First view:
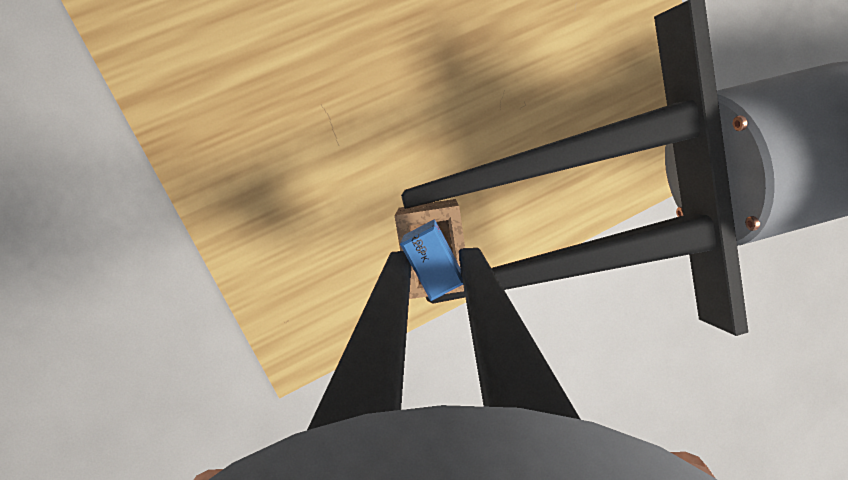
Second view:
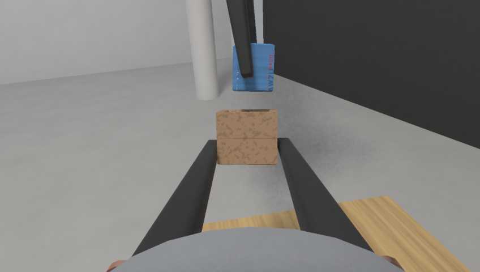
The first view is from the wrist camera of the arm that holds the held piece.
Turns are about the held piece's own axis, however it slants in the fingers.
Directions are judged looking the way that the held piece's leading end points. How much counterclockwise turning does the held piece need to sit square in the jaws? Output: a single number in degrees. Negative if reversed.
-25

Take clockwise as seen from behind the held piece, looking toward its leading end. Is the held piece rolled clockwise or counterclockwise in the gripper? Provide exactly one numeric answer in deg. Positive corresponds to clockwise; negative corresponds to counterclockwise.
-25
